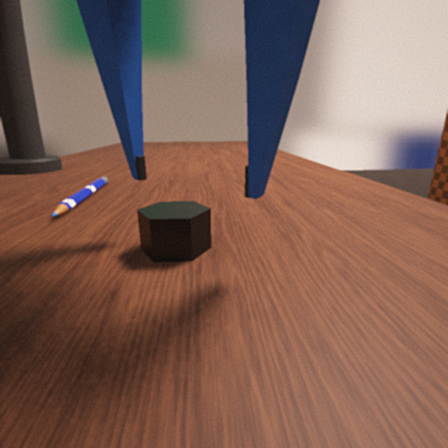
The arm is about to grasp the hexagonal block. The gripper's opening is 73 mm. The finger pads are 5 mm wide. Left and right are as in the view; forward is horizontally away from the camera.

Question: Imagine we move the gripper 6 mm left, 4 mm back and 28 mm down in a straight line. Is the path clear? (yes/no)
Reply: yes
